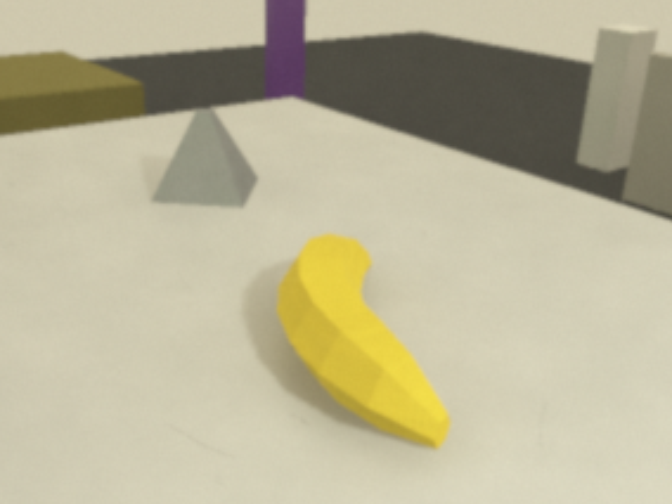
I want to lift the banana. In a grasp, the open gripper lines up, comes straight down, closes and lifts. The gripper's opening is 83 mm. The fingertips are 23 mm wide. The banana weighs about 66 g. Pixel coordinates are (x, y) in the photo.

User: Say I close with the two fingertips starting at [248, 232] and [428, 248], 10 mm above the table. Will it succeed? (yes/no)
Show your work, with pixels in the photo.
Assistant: Way in: clear.
The fingers overlap it by 3 mm from their tips.
They meet a corner or a slope.
That's too steep for friction to hold.
Answer: no
